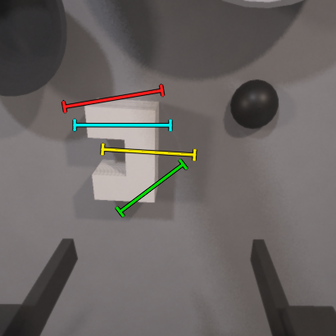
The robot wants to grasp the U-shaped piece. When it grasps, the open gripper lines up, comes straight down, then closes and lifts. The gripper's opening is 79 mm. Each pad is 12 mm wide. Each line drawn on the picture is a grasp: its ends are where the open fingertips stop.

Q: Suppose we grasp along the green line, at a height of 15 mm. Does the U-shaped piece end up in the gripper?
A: No.
